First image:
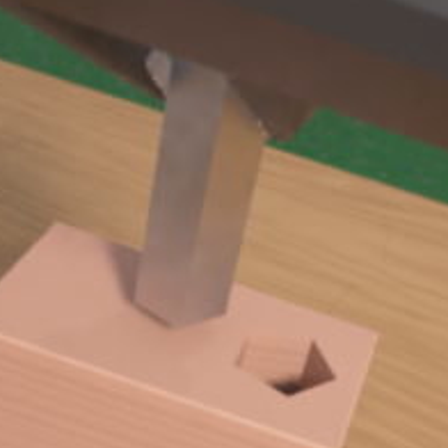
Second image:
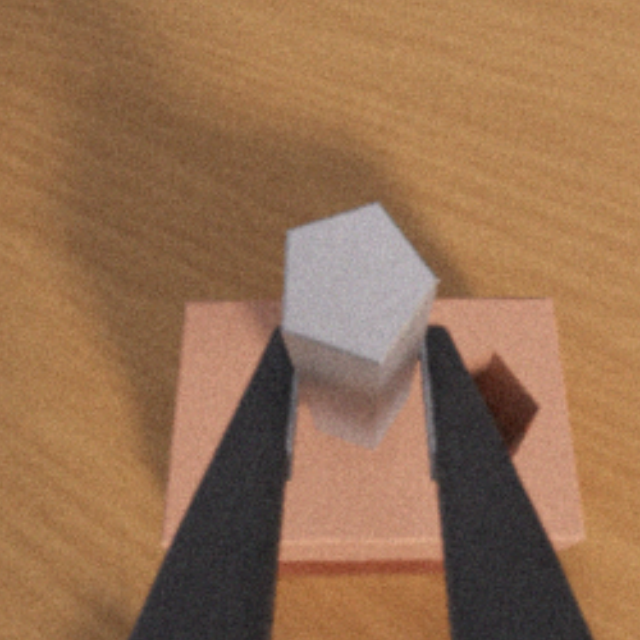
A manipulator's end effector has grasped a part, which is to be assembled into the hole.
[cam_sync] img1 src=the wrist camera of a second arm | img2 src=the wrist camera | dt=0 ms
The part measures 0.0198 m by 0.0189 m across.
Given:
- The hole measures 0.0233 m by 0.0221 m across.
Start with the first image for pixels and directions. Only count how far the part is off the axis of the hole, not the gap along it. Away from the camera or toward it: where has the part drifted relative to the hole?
Away from it
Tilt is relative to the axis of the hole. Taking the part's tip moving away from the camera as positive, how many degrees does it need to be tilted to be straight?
-3°
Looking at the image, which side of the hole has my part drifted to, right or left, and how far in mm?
Left, 25.4 mm
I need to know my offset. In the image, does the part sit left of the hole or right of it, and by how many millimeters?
Left of it, 25.4 mm
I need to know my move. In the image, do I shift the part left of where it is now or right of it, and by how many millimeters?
Right of it, 25.4 mm
